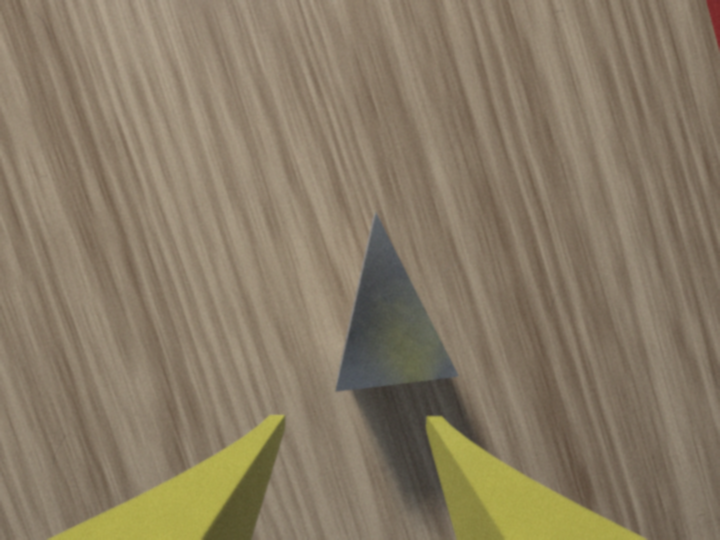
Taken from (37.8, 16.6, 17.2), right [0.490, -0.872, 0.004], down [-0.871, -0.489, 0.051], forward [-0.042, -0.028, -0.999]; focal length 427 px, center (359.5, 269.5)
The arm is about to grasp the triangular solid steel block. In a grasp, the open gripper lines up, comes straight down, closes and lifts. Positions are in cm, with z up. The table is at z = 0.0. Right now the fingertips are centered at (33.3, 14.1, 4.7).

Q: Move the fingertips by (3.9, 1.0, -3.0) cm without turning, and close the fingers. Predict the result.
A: It's held firmly, and lifts cleanly.
